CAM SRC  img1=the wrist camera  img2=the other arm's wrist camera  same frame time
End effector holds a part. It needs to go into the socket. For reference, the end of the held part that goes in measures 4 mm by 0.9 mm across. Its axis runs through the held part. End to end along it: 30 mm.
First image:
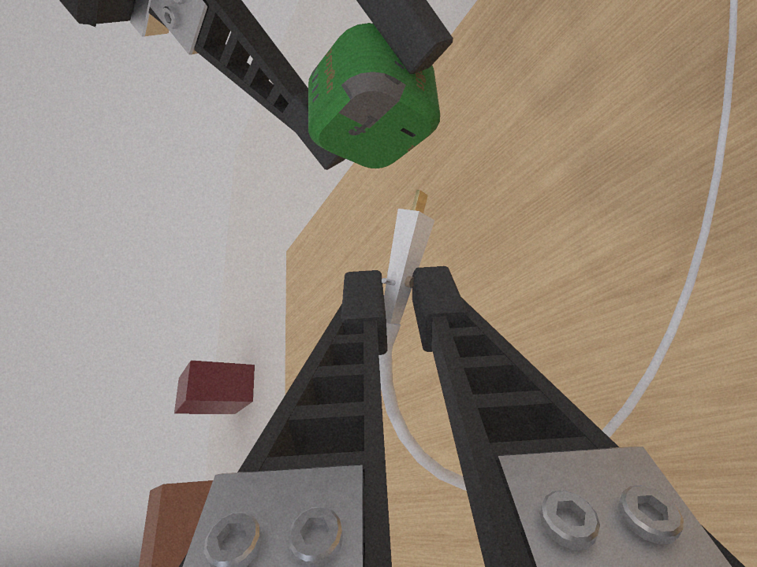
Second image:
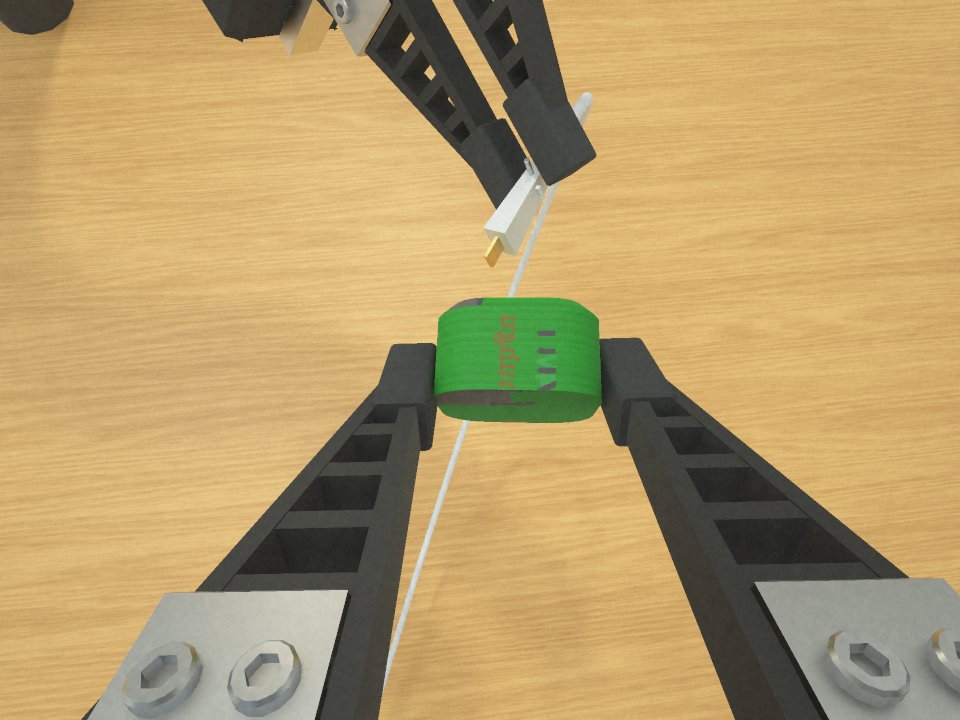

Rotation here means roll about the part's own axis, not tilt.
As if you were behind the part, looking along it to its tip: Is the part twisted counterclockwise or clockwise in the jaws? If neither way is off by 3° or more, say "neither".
Counterclockwise
